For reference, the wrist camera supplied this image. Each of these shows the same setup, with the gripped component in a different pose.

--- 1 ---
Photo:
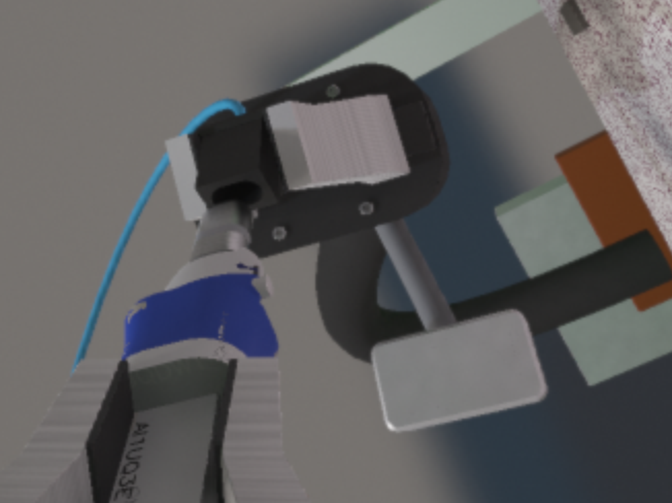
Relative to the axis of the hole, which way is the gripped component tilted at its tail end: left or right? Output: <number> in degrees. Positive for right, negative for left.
-3

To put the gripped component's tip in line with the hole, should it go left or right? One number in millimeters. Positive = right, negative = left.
1.7

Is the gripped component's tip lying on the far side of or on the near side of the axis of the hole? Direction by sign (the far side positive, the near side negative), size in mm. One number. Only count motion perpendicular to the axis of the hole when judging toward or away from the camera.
0.5
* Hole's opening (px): [237, 195]
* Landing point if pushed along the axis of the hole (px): [230, 196]
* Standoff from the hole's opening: 5.4 mm

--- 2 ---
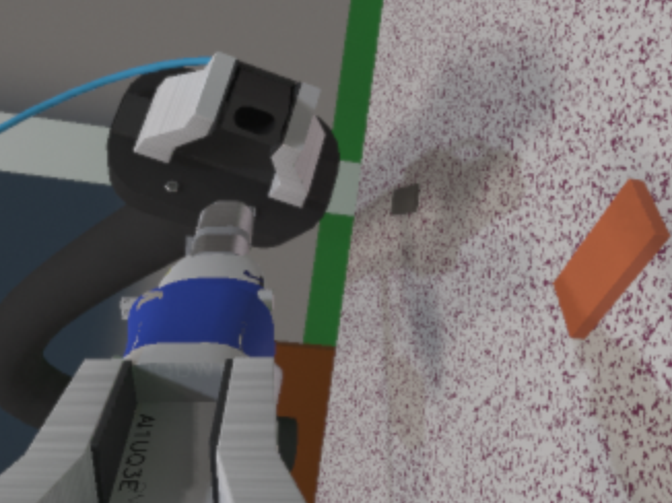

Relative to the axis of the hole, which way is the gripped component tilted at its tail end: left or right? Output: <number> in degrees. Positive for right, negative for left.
0

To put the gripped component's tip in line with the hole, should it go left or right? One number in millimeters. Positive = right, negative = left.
2.1

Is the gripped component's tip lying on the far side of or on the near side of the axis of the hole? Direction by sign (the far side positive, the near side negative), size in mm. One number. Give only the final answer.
-0.4
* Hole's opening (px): [254, 120]
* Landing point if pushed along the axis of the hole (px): [248, 118]
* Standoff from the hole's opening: 53.3 mm

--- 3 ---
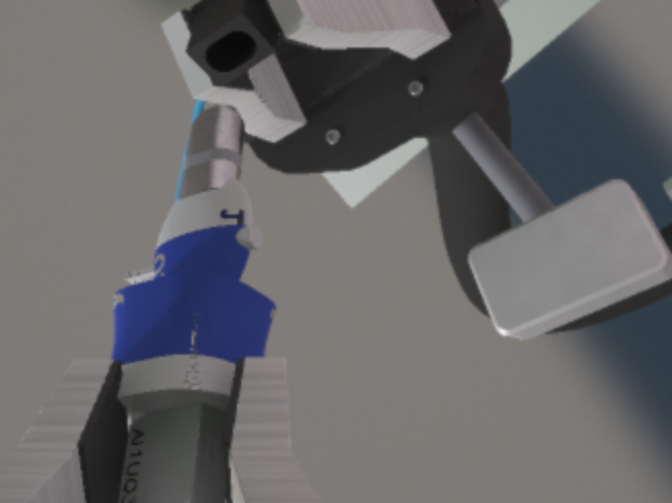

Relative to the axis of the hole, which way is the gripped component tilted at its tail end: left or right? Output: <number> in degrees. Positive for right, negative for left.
4

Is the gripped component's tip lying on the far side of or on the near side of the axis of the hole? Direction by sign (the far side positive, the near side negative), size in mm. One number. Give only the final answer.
6.5
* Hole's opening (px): [230, 51]
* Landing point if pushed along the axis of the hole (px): [227, 73]
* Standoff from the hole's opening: 17.6 mm

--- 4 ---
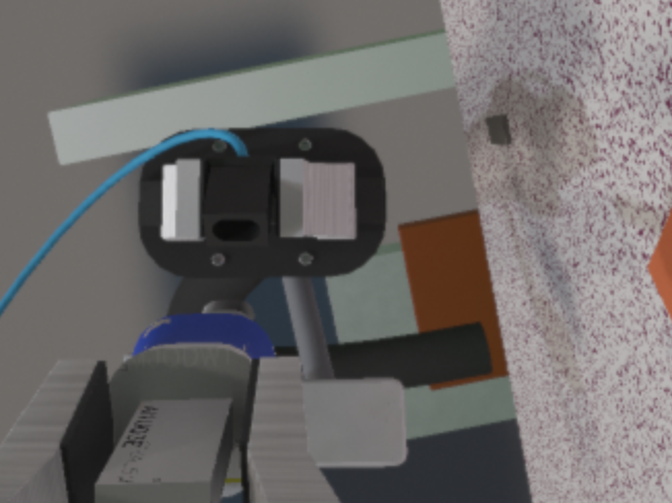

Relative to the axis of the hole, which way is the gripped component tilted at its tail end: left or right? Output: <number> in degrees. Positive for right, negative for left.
-4

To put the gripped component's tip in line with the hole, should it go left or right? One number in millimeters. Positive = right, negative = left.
-1.1

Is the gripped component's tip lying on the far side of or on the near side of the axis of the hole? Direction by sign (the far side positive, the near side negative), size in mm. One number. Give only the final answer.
5.8
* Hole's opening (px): [236, 230]
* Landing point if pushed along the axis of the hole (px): [238, 244]
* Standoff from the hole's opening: 24.1 mm

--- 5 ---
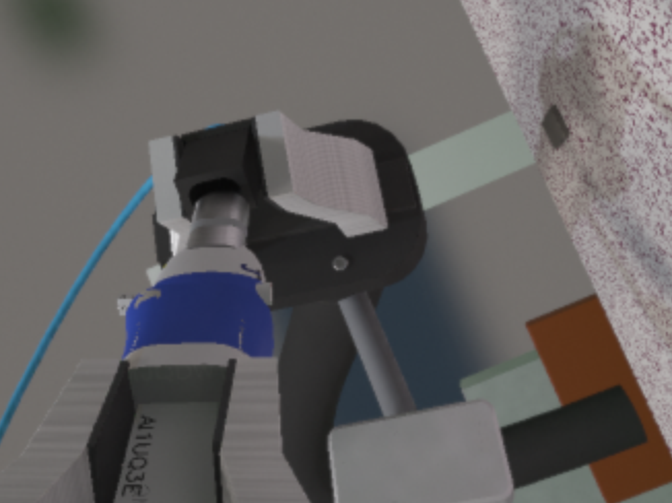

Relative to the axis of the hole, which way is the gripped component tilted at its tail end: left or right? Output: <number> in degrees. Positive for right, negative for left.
2

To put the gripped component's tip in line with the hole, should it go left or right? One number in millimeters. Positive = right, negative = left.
-2.5

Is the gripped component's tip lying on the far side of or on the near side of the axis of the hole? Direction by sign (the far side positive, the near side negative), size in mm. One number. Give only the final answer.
0.2
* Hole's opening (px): [215, 194]
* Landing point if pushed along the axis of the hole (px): [224, 197]
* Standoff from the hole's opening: 1.9 mm

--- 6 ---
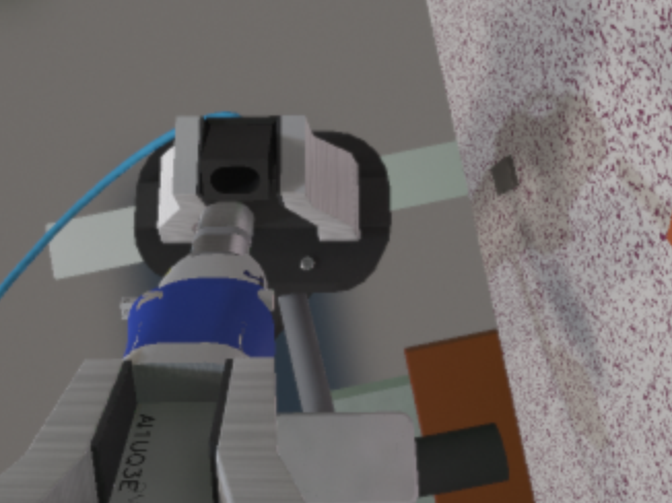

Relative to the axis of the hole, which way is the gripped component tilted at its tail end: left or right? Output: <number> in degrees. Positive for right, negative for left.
0

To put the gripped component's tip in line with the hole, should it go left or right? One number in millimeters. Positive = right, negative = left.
0.0

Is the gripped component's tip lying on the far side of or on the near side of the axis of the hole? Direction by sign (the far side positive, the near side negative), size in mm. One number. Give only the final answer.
0.0
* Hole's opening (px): [235, 180]
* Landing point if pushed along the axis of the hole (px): [235, 180]
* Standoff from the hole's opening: 15.3 mm

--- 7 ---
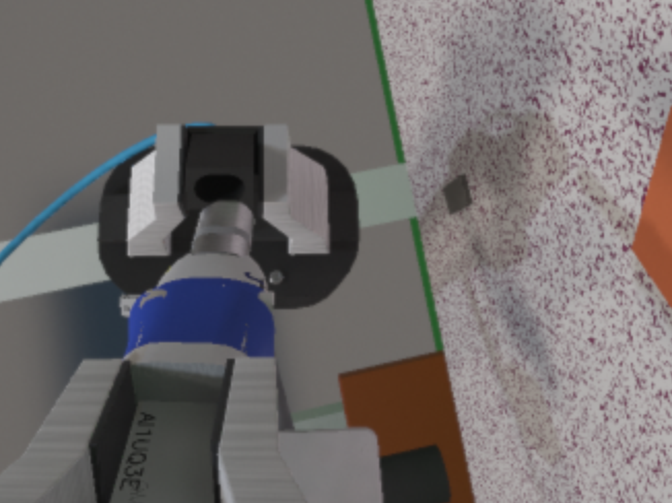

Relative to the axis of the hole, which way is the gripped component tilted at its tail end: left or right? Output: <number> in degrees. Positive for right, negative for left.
-4

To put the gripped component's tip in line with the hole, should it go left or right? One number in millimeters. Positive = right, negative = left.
-2.9

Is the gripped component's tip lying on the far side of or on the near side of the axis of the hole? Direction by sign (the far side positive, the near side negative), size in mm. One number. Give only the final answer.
-1.3
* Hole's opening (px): [219, 188]
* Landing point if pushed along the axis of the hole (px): [230, 185]
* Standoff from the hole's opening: 13.5 mm
